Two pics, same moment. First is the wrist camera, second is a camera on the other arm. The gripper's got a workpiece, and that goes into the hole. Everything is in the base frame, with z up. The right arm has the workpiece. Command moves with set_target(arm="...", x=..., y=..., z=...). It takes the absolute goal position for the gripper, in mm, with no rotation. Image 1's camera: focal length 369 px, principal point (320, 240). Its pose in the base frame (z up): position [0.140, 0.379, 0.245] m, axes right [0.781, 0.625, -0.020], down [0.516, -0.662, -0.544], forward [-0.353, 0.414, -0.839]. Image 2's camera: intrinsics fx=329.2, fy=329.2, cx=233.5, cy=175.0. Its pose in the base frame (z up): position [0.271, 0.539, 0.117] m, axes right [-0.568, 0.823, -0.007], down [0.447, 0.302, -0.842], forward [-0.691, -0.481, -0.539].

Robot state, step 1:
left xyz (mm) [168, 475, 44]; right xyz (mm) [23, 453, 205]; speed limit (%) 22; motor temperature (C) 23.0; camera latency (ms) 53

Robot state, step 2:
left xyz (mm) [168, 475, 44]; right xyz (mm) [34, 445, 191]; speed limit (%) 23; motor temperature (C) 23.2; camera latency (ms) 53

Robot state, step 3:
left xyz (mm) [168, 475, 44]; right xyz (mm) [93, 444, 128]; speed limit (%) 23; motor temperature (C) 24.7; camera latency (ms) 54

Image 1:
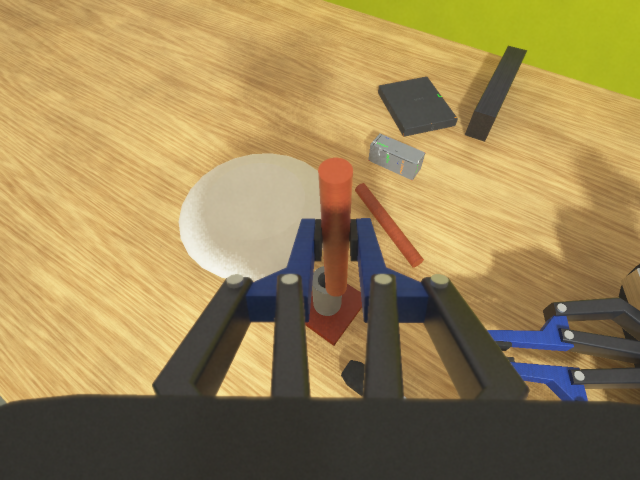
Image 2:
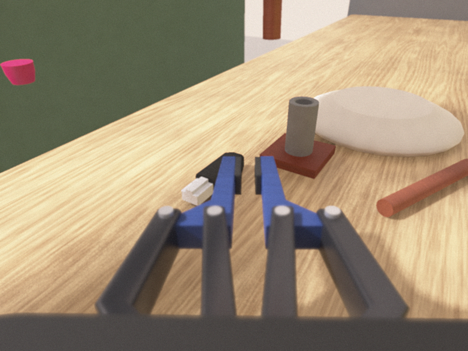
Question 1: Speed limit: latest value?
23%

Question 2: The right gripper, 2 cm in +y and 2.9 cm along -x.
set_target(arm="right", x=64, y=464, z=128)
